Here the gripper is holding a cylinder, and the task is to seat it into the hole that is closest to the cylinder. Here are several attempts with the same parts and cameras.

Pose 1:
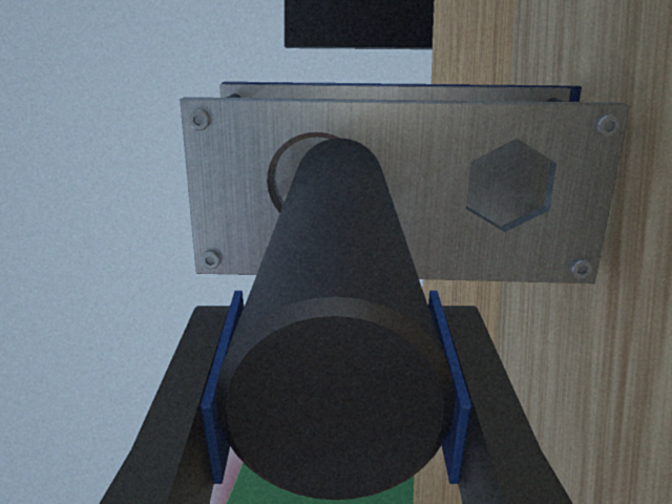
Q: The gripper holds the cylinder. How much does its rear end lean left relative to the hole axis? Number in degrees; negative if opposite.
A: -2

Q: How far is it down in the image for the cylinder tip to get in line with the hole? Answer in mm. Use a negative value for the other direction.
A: 1
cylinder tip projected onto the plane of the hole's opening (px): x=339, y=180

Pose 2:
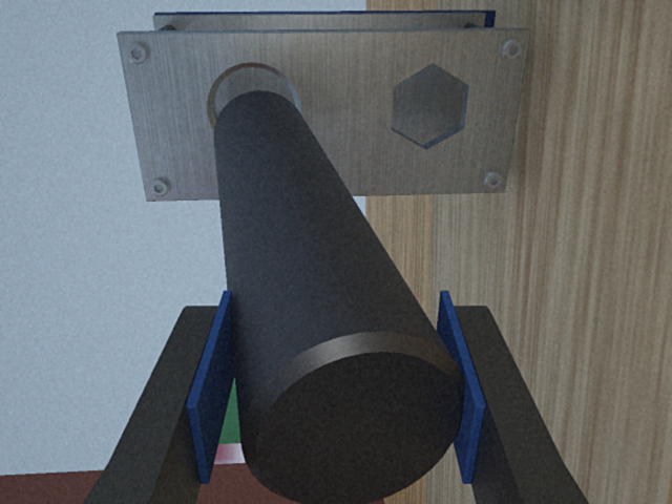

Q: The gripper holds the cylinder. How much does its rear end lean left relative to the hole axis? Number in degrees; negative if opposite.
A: -8
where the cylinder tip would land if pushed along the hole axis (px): x=264, y=112
